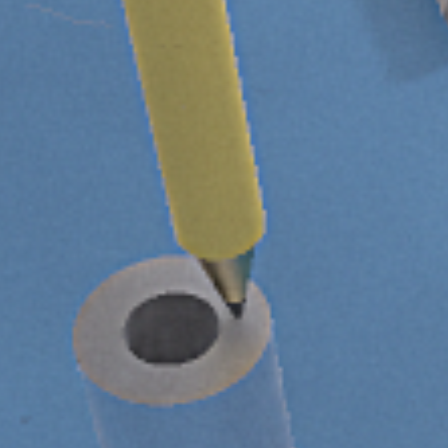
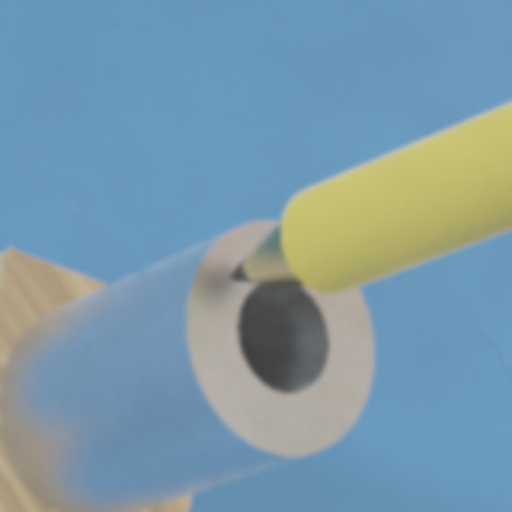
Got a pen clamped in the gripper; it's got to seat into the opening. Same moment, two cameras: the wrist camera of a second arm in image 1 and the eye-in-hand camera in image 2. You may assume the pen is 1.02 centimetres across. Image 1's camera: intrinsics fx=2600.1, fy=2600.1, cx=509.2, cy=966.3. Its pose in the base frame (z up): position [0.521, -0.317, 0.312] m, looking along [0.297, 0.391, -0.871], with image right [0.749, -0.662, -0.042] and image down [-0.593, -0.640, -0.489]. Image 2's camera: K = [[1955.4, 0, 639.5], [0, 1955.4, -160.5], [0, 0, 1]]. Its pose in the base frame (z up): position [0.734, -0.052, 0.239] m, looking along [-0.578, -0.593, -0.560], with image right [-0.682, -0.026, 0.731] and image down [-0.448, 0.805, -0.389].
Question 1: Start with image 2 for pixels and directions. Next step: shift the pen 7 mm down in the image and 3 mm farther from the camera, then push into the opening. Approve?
Yes. It's already straight, so go ahead.
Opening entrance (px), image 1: (171, 329)
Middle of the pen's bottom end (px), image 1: (238, 315)
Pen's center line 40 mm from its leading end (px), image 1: (180, 35)
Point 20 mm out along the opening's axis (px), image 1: (143, 200)
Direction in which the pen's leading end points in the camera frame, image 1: [0.06, 0.50, 0.86]
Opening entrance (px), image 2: (284, 335)
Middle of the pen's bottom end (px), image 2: (235, 276)
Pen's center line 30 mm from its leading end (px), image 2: (441, 194)
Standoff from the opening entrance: 0 mm
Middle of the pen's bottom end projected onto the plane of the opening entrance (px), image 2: (234, 276)
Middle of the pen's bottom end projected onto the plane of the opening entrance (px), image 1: (238, 316)
